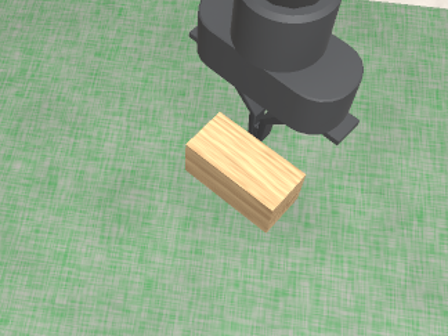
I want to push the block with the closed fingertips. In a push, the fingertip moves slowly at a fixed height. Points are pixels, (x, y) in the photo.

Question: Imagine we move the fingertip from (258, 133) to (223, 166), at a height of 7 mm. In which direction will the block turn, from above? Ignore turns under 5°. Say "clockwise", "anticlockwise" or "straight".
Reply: anticlockwise
